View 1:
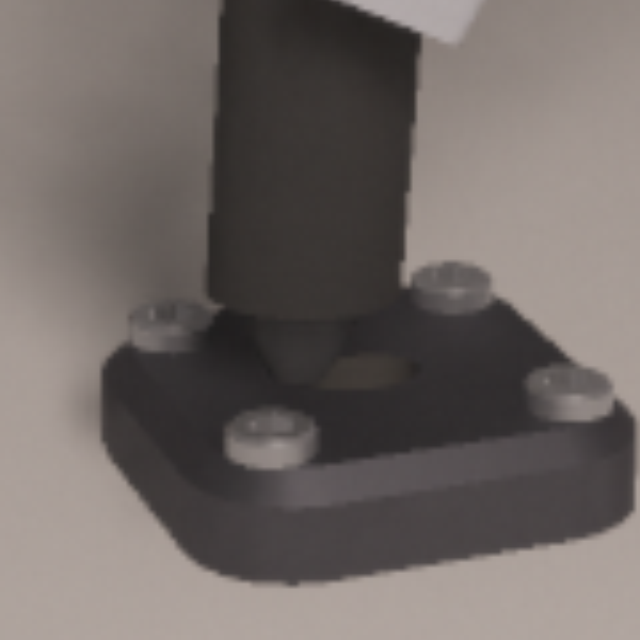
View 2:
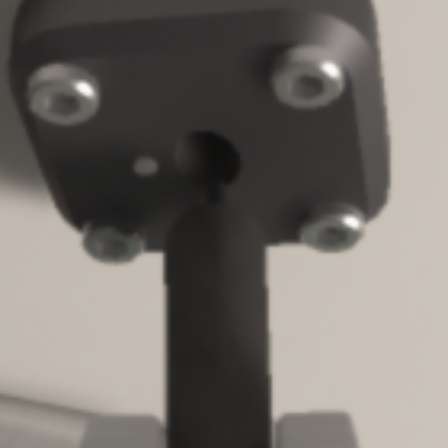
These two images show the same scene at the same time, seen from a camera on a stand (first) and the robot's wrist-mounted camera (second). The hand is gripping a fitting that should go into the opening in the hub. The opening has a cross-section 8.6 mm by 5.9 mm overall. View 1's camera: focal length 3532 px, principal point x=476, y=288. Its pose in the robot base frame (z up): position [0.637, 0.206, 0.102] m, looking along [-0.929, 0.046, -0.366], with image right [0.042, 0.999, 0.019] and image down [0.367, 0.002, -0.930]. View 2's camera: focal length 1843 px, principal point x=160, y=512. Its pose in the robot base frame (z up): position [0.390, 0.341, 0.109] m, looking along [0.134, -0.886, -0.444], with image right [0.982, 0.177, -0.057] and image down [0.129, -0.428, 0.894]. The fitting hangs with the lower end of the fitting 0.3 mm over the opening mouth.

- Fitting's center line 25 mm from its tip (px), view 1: x=320, y=34
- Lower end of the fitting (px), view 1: x=298, y=376
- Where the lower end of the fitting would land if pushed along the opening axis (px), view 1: x=298, y=380
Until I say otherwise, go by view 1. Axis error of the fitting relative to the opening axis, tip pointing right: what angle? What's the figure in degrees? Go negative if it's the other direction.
-3
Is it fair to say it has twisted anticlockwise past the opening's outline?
No
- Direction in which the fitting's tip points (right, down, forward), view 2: [0.00, -0.87, 0.49]
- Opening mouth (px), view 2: x=208, y=160
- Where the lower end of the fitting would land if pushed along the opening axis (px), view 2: x=214, y=191
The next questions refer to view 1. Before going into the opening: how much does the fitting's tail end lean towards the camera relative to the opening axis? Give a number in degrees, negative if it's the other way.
3
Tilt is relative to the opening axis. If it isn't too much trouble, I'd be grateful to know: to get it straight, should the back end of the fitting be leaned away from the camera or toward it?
Away
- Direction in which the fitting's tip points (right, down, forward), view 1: [-0.08, 0.91, 0.41]
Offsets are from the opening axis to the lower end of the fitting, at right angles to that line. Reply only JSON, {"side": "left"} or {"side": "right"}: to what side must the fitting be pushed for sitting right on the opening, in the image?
{"side": "right"}
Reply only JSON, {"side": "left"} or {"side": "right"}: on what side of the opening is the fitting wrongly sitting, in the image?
{"side": "left"}
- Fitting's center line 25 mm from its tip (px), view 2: x=218, y=425
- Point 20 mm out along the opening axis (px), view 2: x=197, y=352
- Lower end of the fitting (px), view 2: x=214, y=193
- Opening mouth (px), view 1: x=360, y=372
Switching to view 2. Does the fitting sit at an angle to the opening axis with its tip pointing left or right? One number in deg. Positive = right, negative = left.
-3
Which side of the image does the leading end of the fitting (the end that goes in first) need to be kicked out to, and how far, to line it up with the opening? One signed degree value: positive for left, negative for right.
-3°
